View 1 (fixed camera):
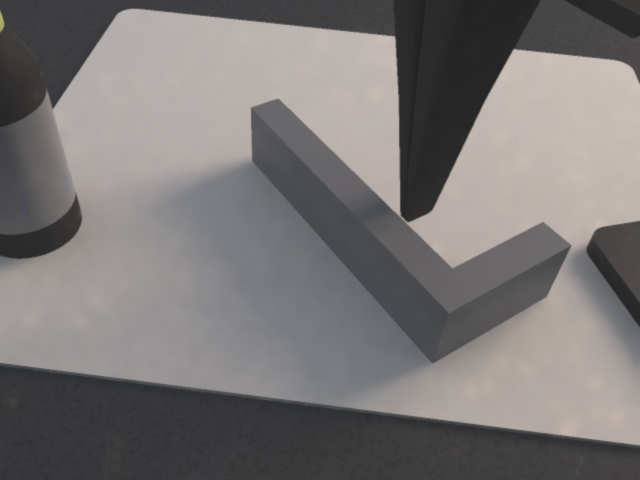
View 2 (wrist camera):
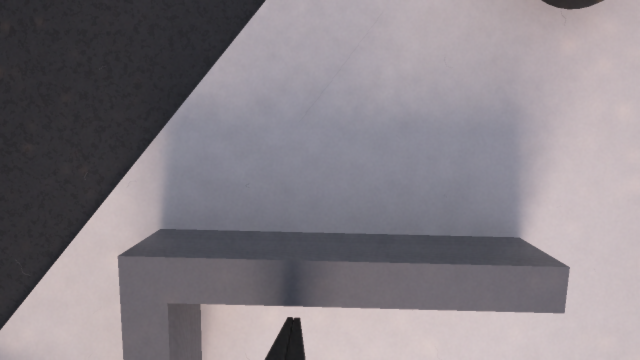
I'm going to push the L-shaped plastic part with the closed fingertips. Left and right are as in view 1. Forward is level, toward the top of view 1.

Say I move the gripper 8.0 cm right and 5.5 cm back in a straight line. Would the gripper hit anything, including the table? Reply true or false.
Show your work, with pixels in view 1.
Path of the gripper's tip: (416, 215) to (637, 323)
Height above the table: 1.8 cm to 1.8 cm
After 3.9 cm, a finger hits the L-shaped plastic part at (528, 229).
Answer: true
